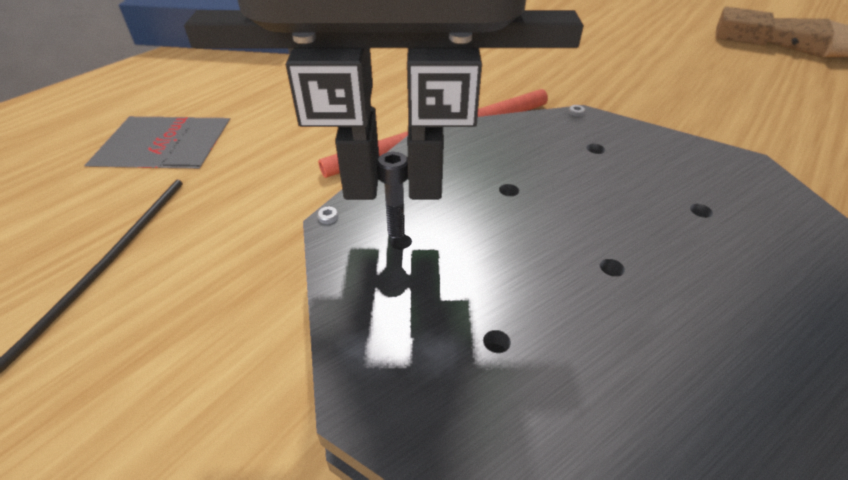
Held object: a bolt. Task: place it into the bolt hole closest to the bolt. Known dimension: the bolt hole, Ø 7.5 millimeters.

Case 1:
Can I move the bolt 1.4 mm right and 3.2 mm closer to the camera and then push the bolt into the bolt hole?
No. Swing the bolt's rear end 2 deg closer to the camera, pivoting on its tip. Then make that move, and push it straight in.

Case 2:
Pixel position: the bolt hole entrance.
[401, 241]

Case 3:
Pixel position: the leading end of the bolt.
[396, 233]

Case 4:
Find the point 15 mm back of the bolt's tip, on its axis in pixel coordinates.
[394, 195]

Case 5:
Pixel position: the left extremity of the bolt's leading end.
[387, 233]

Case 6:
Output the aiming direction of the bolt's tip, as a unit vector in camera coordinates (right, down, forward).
[0.00, 0.75, 0.66]

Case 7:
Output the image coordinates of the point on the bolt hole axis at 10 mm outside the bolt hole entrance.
[400, 218]

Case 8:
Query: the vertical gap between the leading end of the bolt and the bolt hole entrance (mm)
0.9

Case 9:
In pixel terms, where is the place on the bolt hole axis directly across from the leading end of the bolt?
[401, 239]

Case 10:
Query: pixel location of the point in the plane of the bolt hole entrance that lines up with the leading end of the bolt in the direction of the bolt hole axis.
[396, 235]

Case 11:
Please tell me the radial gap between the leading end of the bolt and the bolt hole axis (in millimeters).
3.5
